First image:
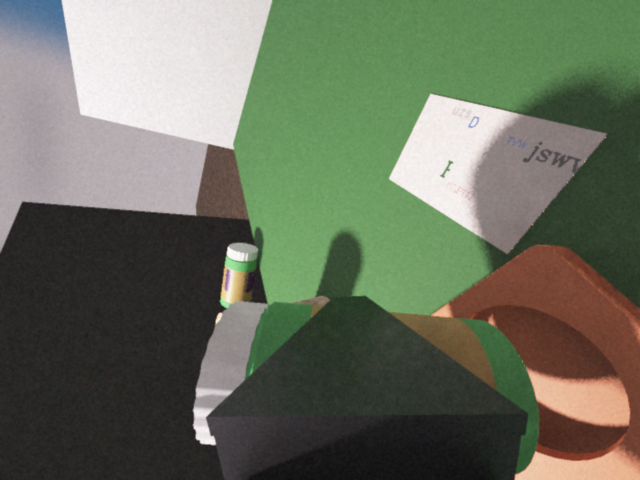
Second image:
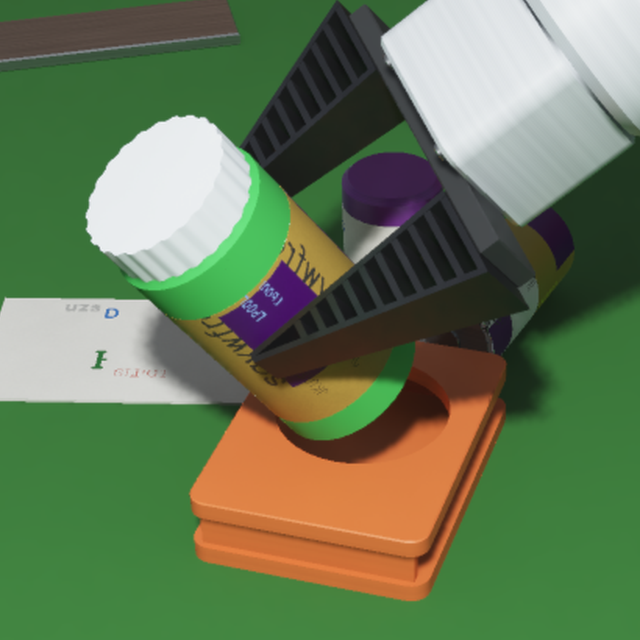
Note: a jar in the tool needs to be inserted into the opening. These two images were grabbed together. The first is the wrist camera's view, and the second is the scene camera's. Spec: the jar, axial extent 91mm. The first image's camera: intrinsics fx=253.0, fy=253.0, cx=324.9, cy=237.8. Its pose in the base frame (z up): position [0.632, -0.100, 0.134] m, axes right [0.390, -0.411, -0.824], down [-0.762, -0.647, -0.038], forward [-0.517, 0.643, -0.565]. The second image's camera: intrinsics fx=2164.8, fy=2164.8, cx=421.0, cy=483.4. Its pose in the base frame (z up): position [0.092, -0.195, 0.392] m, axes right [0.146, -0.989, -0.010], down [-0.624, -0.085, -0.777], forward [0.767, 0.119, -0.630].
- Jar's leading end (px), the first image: (489, 387)
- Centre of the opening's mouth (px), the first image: (523, 375)
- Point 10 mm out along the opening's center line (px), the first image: (511, 383)
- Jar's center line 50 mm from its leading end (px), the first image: (344, 374)
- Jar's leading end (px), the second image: (350, 374)
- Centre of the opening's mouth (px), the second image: (362, 409)
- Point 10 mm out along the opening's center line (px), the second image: (361, 381)
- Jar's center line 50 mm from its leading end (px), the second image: (248, 275)
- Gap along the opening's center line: 15.4 mm
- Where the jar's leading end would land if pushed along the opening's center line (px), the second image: (352, 418)
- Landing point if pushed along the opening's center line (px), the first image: (507, 375)
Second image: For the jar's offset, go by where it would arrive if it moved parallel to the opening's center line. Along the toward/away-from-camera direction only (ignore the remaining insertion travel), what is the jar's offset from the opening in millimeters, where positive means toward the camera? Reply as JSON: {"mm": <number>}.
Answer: {"mm": 4.2}
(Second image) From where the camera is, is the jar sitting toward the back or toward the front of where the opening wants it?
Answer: front
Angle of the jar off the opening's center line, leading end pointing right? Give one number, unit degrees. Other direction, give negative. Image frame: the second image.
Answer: +31.1
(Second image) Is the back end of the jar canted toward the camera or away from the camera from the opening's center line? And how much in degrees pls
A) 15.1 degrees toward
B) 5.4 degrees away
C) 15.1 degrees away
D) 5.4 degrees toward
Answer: A
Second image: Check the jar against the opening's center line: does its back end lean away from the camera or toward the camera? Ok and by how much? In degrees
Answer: Toward, 15.1 degrees
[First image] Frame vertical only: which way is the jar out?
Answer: Toward the bottom
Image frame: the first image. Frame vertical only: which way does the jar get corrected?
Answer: Toward the top
